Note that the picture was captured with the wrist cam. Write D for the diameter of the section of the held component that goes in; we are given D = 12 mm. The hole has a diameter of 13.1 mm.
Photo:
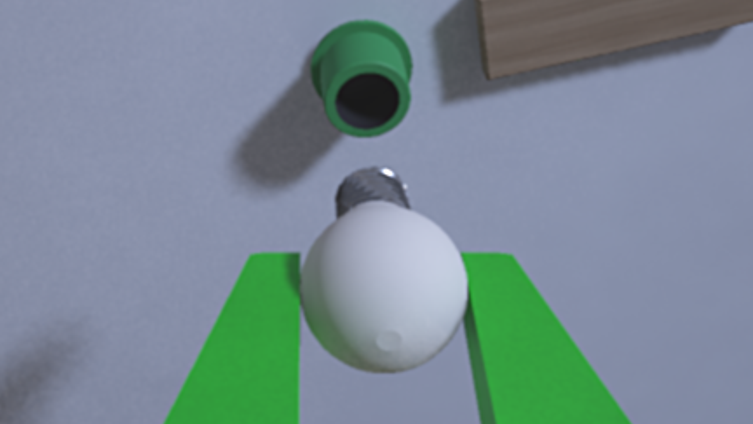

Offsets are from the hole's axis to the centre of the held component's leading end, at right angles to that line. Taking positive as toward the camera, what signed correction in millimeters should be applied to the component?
-5.1 mm

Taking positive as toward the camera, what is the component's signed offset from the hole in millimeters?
+5.1 mm

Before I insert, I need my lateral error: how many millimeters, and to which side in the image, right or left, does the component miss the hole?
2.3 mm, left

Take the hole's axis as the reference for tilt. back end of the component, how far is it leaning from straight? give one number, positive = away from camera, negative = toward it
-8°

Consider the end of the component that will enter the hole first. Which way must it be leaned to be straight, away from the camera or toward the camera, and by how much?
Toward the camera, 8°
